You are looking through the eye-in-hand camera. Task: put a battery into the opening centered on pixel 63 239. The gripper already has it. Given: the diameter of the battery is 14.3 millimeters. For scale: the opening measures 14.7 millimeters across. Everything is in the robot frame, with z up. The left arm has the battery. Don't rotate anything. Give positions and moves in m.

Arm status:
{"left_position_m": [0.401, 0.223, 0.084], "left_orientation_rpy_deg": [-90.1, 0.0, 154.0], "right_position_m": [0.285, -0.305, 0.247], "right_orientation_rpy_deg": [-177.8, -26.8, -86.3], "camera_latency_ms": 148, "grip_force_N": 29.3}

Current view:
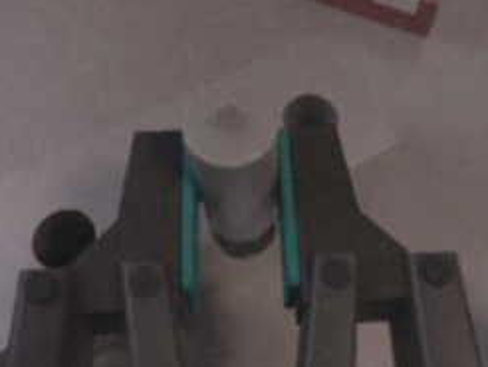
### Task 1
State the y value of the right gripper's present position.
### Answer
-0.305
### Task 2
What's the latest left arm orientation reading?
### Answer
[-90.1, 0.0, 154.0]
